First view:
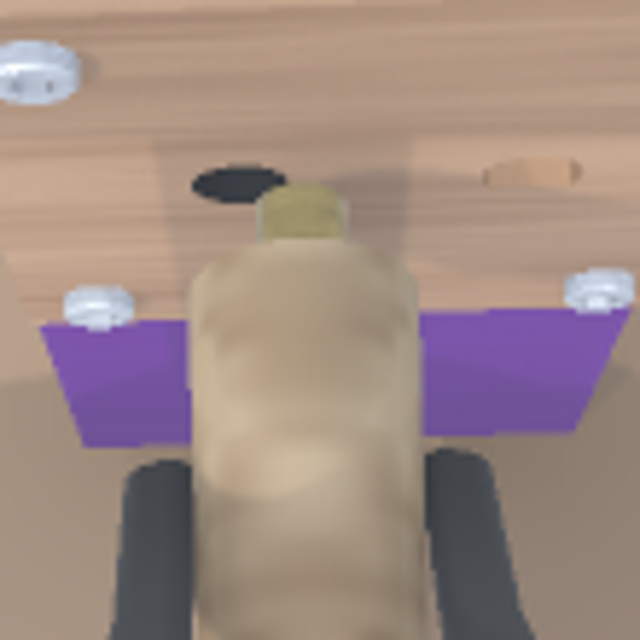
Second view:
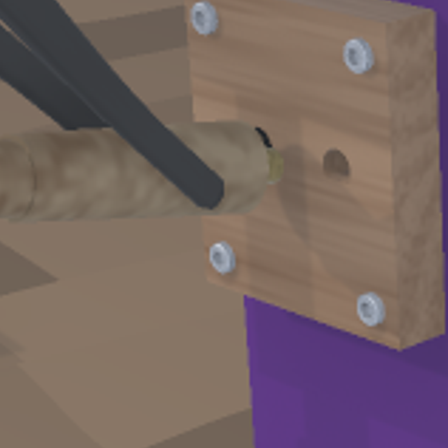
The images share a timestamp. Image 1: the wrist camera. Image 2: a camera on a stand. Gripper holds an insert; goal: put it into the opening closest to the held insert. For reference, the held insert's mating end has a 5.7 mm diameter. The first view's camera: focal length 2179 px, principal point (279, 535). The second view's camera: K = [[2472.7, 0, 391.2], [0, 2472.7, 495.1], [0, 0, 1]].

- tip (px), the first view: (301, 206)
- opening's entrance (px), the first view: (240, 185)
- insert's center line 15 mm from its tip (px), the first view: (306, 417)
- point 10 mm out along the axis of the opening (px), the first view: (245, 338)
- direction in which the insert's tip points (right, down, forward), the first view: [-0.02, -0.91, 0.41]
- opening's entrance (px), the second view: (259, 146)
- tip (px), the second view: (272, 165)
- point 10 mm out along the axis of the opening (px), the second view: (209, 161)
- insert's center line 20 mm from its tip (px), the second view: (169, 170)
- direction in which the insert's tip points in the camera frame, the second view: [0.74, -0.13, 0.67]
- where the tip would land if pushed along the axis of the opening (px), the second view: (275, 164)
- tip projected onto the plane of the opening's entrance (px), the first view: (300, 195)
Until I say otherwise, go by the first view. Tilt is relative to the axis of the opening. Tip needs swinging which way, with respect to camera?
Toward the camera.
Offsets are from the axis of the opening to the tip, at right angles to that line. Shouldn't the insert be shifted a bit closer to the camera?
Yes
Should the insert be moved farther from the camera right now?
No
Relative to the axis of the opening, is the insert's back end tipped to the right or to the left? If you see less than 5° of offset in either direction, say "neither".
neither
